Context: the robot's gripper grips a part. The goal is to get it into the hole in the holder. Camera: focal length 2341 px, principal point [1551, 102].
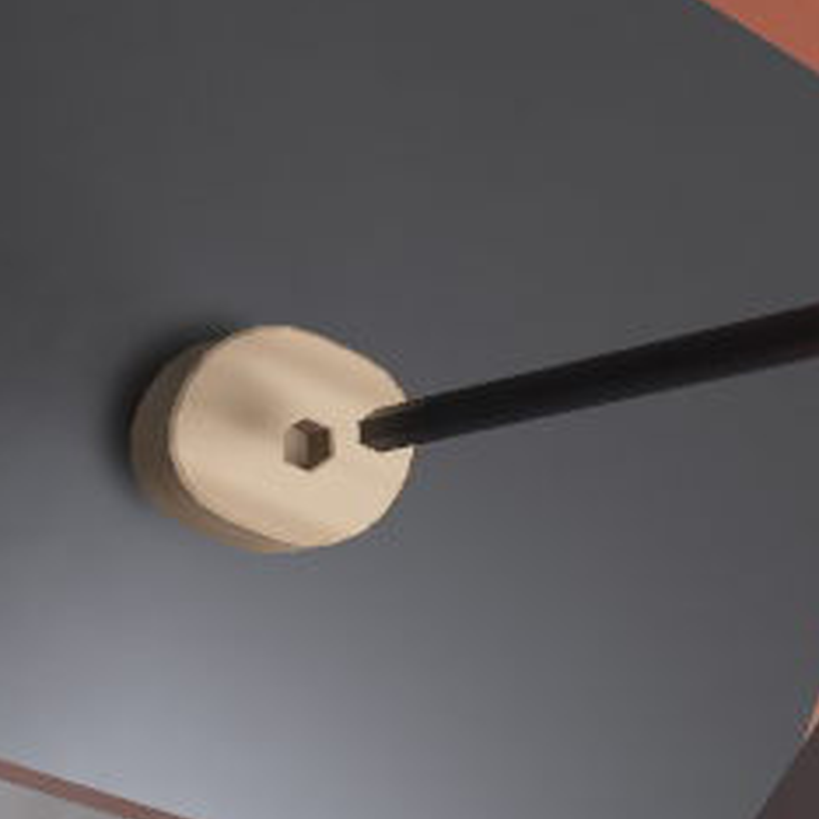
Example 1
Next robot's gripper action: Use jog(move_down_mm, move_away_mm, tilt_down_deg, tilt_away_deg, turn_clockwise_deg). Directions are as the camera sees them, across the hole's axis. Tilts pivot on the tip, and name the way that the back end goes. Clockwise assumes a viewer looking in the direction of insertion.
jog(-0.3, 0.3, 0, 0, 0)
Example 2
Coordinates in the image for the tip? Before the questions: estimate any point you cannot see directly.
[376, 431]
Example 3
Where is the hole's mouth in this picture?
[308, 443]
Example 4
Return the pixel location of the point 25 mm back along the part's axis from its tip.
[550, 391]
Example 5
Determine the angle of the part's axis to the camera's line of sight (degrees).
27°
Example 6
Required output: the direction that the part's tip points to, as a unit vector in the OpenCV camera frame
[-0.79, 0.19, 0.59]
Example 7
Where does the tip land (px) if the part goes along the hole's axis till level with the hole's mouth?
[305, 448]
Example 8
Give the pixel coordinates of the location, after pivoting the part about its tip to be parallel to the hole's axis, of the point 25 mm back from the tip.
[548, 390]
